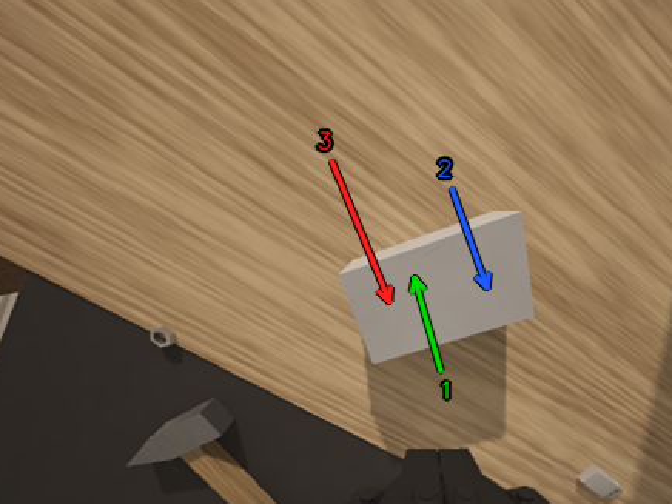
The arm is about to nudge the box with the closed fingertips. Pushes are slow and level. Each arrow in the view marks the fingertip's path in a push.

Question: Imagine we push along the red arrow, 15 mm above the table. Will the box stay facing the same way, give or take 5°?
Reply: No.
